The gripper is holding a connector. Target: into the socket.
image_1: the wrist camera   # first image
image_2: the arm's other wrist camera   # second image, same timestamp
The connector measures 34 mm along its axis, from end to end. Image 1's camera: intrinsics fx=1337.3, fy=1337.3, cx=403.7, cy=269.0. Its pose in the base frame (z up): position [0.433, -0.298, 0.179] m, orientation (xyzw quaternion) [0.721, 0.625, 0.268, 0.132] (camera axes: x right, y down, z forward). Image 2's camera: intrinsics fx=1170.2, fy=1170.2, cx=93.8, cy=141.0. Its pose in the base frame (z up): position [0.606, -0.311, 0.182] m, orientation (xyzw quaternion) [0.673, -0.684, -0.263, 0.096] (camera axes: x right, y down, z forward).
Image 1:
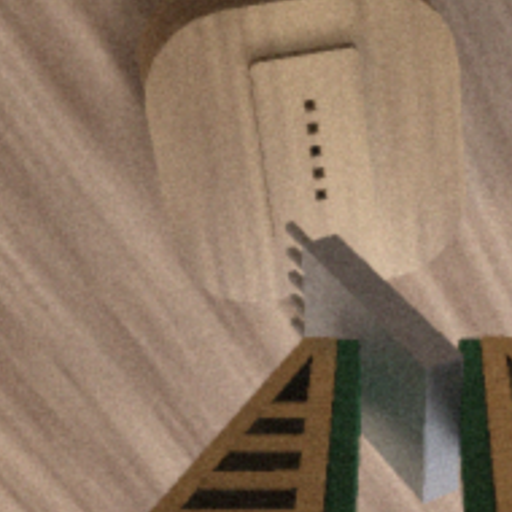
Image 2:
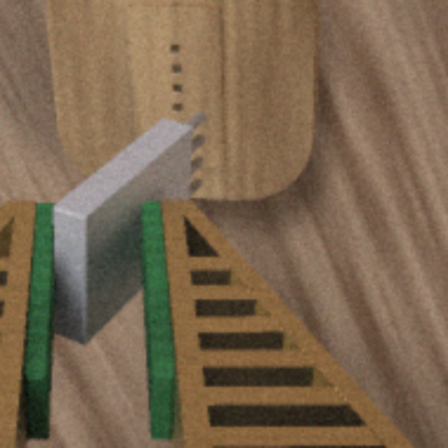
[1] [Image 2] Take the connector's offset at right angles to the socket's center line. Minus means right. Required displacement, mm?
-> 7 mm

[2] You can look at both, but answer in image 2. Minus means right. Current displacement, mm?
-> -7 mm

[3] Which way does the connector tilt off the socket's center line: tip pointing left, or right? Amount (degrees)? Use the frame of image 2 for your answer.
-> 18.8° right

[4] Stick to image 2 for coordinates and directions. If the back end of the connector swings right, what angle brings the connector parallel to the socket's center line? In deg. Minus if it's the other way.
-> 18.8

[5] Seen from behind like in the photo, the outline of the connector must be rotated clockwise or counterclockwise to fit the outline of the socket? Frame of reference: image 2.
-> counterclockwise

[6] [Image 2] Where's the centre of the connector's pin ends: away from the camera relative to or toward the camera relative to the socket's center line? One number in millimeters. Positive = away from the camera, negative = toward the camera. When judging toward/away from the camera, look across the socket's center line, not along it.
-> -5

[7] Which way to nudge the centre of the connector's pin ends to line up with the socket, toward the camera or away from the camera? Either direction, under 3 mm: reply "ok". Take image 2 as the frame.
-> away
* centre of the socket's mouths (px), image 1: (315, 150)
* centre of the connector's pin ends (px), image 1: (291, 274)
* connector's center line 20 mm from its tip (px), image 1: (375, 361)
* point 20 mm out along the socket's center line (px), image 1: (342, 222)
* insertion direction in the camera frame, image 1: [-0.22, -0.52, 0.82]
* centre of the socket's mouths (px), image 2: (176, 89)
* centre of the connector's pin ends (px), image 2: (200, 160)
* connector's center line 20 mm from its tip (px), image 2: (128, 224)
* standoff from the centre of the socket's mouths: 26 mm
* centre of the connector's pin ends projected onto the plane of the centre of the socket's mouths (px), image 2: (223, 78)
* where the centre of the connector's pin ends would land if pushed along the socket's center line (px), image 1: (263, 174)

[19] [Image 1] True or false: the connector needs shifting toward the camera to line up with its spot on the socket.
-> True

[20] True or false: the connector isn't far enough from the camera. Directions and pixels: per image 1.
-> False
